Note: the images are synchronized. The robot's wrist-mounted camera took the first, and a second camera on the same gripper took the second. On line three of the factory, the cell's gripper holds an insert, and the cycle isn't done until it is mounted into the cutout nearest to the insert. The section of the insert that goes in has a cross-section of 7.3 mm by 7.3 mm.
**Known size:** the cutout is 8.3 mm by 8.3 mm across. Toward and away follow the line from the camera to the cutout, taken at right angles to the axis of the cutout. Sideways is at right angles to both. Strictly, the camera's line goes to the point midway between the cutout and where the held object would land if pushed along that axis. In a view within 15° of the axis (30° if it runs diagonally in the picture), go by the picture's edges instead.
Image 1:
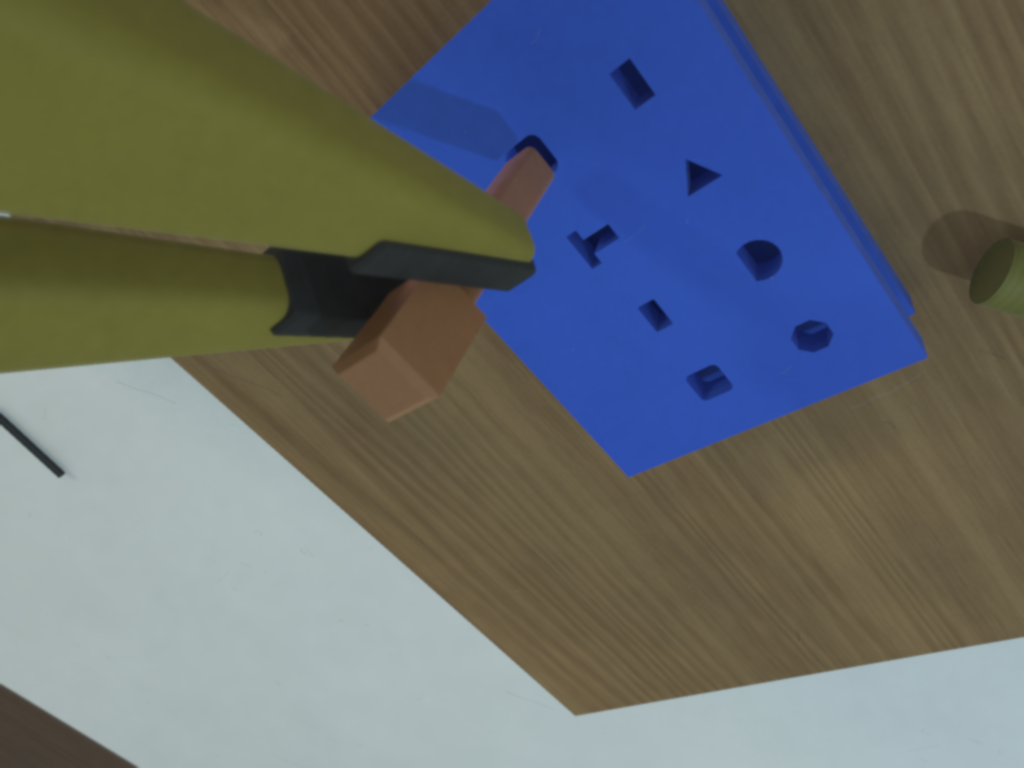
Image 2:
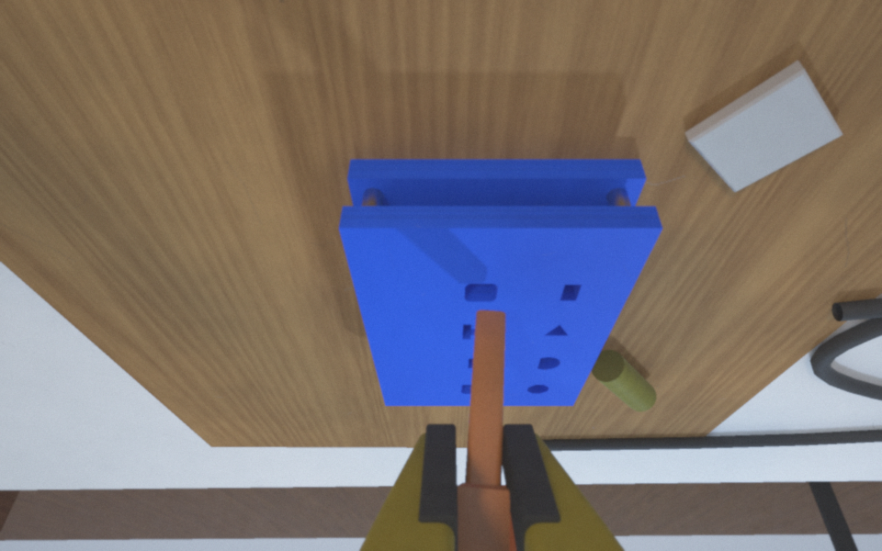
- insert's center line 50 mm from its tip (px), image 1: [412, 341]
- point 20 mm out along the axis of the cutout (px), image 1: [503, 208]
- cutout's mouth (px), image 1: [531, 161]

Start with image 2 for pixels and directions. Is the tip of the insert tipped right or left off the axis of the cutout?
right

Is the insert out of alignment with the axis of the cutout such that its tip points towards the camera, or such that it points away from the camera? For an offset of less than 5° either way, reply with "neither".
neither

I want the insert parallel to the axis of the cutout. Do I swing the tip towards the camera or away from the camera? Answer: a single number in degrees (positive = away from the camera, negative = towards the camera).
-1
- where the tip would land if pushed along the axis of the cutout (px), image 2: [489, 292]
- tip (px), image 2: [490, 317]
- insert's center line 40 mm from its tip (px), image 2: [482, 486]
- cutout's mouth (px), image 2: [480, 292]
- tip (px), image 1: [529, 171]
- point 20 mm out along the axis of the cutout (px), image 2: [484, 363]
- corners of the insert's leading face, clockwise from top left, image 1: [502, 165], [531, 143], [557, 176], [528, 197]

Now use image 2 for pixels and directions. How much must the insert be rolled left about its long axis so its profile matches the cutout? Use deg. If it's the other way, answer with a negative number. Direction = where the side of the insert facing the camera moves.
0
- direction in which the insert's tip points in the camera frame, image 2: [0.09, -0.80, 0.59]
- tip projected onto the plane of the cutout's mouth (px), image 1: [539, 154]
